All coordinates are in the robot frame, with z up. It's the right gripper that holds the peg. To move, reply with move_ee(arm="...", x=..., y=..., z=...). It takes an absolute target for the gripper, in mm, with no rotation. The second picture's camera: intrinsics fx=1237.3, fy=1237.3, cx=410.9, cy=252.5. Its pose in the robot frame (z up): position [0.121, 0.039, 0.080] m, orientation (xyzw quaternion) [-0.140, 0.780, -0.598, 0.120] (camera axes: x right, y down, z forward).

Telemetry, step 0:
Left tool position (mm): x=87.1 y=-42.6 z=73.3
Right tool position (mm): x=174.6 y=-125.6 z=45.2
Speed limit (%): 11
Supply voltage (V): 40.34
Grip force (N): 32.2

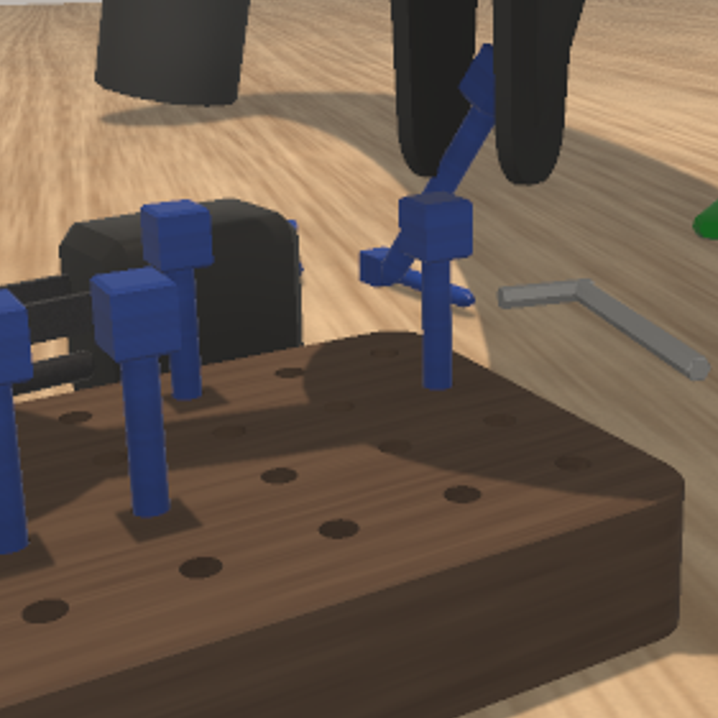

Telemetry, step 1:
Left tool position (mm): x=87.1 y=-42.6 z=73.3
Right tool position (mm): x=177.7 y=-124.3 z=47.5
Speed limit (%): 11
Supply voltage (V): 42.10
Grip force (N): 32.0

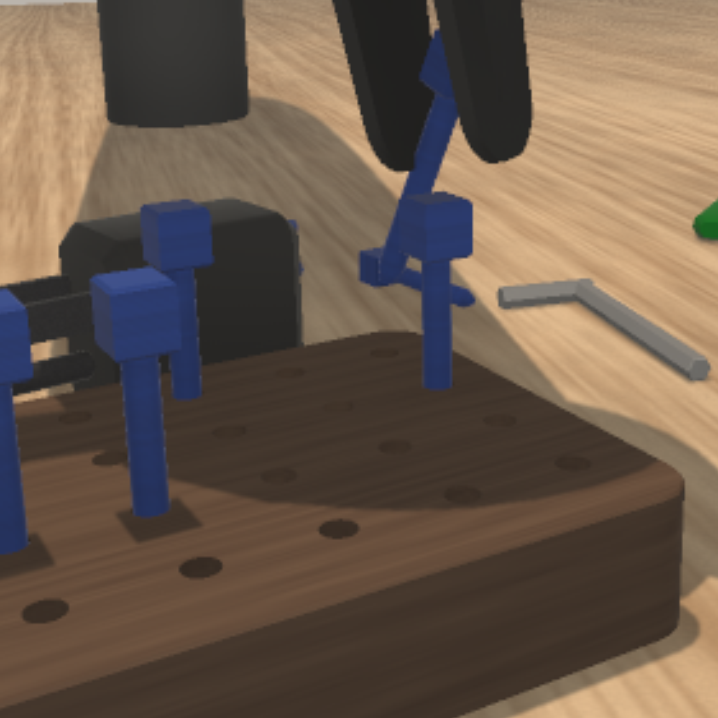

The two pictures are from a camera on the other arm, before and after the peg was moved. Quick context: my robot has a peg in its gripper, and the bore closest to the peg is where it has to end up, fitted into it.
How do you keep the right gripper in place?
move_ee(arm="right", x=177.7, y=-124.3, z=47.5)
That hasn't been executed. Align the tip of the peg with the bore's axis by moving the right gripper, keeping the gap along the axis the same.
move_ee(arm="right", x=177.6, y=-122.8, z=47.5)
